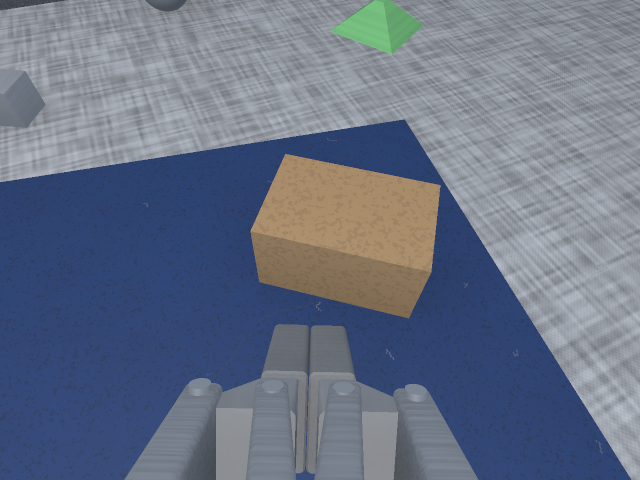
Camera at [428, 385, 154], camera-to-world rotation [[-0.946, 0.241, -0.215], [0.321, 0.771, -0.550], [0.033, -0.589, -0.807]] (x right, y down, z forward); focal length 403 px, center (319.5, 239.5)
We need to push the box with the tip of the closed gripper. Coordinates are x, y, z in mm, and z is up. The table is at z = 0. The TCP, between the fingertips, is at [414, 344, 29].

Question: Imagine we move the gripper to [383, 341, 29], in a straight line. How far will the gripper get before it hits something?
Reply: All the way

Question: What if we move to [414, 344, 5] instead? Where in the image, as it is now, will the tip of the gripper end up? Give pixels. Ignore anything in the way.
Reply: [308, 387]

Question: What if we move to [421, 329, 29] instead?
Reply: [273, 327]
